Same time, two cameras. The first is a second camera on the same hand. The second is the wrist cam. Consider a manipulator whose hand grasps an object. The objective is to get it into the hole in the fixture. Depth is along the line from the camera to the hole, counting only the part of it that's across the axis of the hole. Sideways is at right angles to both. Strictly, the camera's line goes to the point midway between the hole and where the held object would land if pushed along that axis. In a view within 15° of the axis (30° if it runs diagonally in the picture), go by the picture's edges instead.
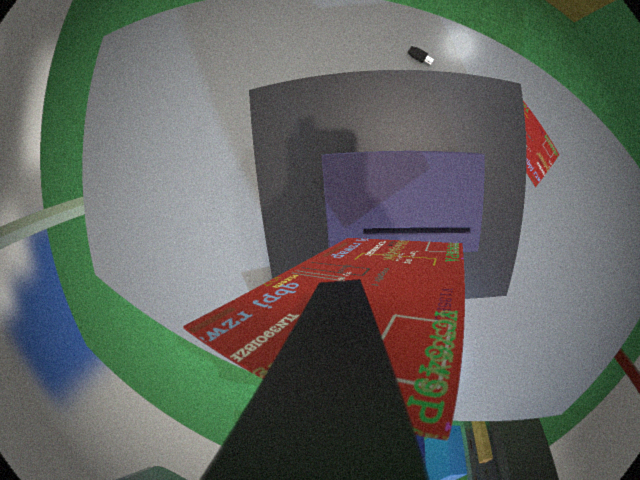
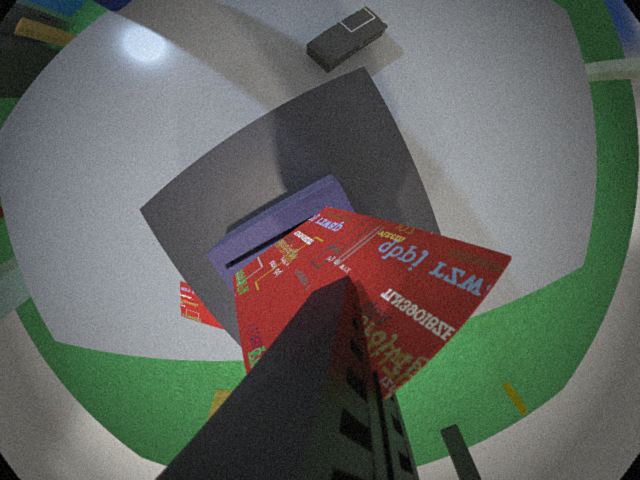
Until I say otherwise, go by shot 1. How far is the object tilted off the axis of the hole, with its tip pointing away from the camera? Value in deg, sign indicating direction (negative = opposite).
+13

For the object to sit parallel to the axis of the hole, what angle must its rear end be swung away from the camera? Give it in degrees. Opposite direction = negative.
+13

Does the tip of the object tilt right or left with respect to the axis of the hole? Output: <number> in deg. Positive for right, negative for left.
+15

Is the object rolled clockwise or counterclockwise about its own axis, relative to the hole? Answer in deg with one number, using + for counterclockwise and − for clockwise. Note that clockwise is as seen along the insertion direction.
+2

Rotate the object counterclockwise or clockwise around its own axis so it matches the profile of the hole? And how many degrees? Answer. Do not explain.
Clockwise, 2°
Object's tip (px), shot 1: (402, 241)
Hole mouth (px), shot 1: (419, 230)
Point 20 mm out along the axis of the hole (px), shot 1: (427, 245)
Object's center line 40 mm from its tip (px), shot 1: (372, 274)
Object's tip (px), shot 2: (280, 241)
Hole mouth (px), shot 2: (267, 244)
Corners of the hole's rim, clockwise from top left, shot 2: (224, 265), (314, 215), (317, 220), (227, 269)
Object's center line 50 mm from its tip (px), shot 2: (322, 283)
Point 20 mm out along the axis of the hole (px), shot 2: (260, 259)
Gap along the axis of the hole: 11.9 mm
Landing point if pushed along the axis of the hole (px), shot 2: (283, 233)
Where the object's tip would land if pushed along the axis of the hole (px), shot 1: (399, 232)
